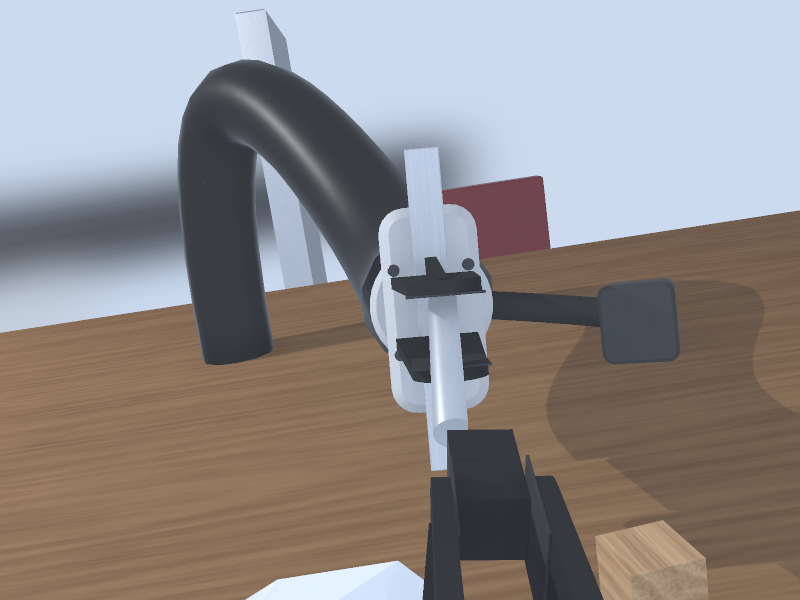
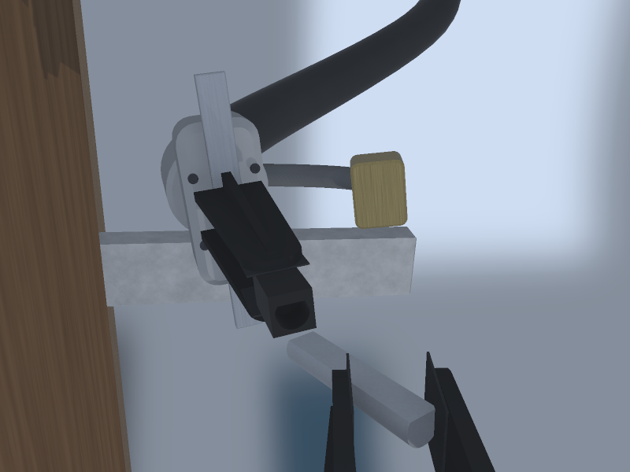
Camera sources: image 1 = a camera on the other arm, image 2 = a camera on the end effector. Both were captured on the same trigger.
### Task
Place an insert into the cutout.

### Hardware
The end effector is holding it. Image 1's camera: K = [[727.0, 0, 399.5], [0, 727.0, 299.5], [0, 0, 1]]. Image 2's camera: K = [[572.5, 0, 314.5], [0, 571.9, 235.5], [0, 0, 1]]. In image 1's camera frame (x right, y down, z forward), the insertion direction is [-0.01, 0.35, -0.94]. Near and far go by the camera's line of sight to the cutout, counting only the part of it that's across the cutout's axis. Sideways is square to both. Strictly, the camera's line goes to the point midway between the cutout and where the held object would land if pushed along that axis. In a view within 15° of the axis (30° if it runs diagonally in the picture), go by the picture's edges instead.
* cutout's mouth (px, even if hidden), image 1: (479, 457)
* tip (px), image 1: (455, 433)
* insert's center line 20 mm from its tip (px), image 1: (451, 372)
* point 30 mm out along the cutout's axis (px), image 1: (467, 392)
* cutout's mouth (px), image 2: (292, 313)
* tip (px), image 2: (301, 345)
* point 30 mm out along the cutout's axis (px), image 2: (323, 364)
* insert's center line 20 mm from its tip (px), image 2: (346, 374)
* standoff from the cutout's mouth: 12 mm
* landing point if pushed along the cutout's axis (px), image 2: (291, 326)
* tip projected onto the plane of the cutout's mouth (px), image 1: (459, 461)
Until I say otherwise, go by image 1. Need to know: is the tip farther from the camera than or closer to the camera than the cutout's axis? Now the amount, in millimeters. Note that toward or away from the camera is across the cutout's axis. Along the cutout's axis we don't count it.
0 mm
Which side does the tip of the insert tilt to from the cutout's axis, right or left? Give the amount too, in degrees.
2.7° left
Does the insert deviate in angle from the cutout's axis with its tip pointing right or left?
left
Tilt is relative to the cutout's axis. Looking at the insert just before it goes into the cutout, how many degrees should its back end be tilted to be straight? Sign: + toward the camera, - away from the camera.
-18.4°
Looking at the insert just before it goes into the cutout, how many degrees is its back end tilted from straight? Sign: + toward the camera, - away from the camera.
+18.4°
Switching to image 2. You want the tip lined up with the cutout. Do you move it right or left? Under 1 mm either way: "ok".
right
